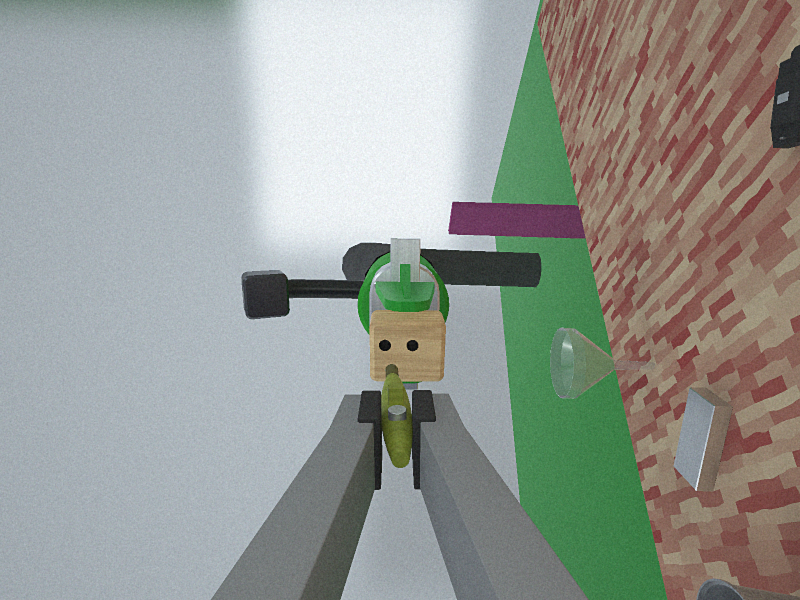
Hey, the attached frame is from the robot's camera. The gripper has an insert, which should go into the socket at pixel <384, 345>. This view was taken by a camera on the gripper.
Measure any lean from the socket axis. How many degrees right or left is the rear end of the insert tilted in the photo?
2.6° right.
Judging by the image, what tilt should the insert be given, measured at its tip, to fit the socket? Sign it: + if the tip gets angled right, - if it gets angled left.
2.6°
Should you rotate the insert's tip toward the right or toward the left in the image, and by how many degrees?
Toward the right, 2.6°
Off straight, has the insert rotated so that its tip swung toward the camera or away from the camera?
Away from the camera
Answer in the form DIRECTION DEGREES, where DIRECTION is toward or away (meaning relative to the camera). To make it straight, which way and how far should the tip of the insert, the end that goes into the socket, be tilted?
toward 1.6
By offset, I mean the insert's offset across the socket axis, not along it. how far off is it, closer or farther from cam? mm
closer, 3 mm
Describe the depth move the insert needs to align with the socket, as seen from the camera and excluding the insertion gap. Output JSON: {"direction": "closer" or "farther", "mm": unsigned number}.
{"direction": "farther", "mm": 3}
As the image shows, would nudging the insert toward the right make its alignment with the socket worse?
Yes
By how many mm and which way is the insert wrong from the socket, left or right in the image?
3 mm right
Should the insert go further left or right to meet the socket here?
left
